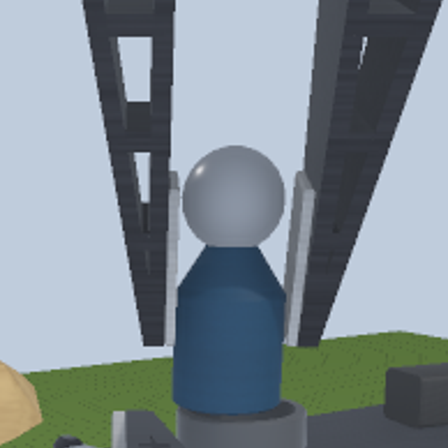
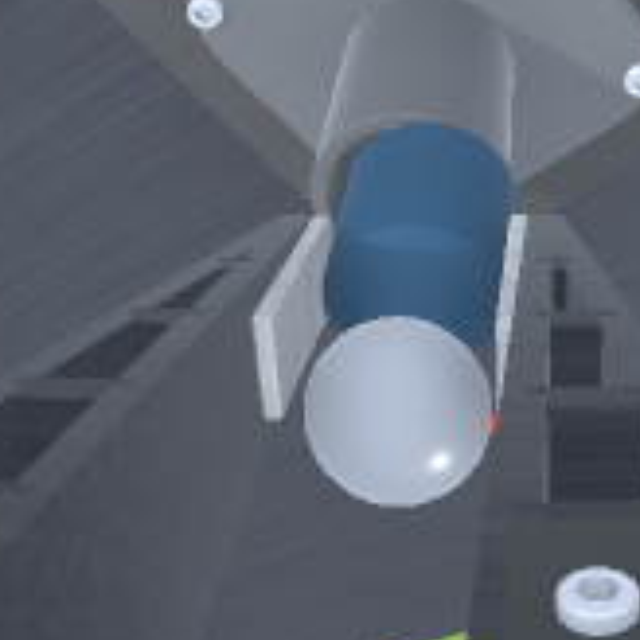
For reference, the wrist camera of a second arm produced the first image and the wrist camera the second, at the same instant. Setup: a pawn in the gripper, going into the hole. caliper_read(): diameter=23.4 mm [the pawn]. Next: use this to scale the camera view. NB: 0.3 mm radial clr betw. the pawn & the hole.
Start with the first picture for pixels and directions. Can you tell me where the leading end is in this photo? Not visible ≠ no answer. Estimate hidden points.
(225,401)
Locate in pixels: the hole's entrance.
(241,407)
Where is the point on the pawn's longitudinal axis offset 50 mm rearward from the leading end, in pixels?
(234,160)
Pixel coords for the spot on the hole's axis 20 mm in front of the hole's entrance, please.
(242,317)
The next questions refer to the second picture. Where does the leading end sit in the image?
(432,192)
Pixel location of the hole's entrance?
(408,198)
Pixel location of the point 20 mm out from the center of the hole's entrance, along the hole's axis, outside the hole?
(395,291)
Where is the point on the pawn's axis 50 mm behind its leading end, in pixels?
(390,462)
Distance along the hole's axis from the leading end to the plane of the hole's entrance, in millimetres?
2 mm
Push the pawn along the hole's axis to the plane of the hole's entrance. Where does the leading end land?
(433,184)
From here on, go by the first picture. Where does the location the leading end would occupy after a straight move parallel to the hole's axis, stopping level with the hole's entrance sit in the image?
(225,410)
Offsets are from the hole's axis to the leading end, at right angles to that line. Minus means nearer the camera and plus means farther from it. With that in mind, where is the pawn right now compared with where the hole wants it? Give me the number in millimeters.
-3 mm
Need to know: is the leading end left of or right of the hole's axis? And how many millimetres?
Left, 3 mm
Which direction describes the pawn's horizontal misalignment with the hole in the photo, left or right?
Left
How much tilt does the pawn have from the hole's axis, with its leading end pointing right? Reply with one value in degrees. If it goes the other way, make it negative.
-1
